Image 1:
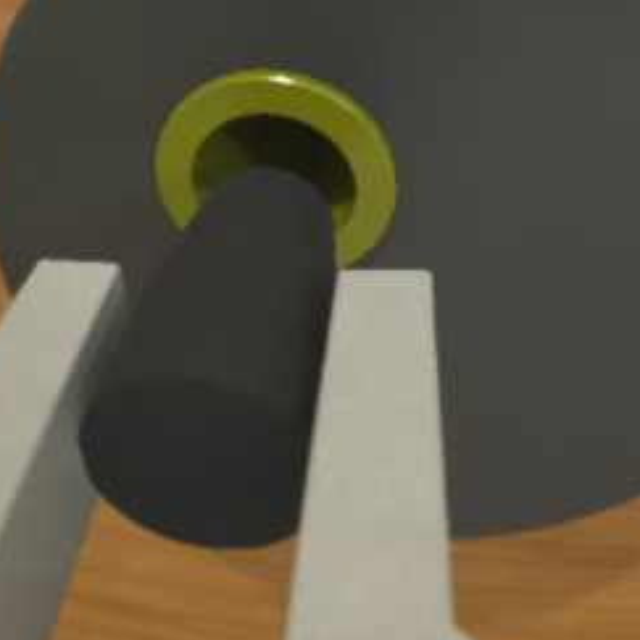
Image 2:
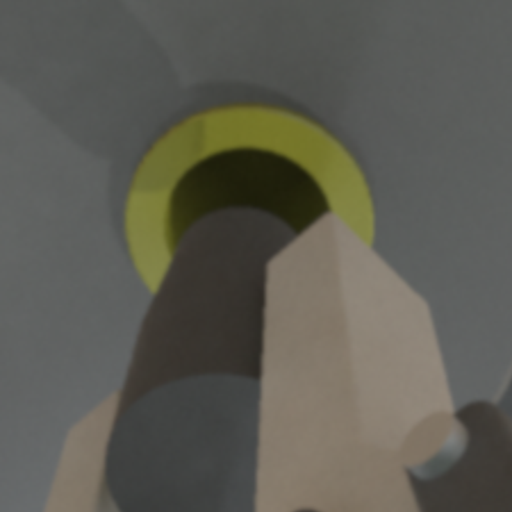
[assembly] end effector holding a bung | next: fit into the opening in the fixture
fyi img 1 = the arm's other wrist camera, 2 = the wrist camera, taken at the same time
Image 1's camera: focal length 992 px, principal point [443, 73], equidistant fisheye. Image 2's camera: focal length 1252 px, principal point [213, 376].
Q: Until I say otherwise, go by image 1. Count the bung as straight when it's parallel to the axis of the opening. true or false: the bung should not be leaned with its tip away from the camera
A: true
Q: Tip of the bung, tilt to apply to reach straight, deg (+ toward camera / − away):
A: 4°
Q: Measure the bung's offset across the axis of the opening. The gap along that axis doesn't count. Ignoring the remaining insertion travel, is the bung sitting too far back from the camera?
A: No.
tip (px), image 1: [267, 225]
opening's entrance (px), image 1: [272, 186]
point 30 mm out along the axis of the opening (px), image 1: [228, 331]
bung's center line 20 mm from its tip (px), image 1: [241, 319]
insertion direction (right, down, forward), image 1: [0.03, -0.46, 0.89]
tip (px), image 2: [240, 268]
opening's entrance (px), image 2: [247, 228]
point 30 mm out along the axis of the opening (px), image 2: [232, 328]
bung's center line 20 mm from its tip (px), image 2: [233, 349]
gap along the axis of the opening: 10.1 mm
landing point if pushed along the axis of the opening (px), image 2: [245, 237]
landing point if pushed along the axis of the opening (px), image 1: [280, 182]
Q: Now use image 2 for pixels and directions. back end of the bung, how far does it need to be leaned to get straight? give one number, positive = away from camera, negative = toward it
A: -4°
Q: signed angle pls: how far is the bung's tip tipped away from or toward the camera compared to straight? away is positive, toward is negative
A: -4°
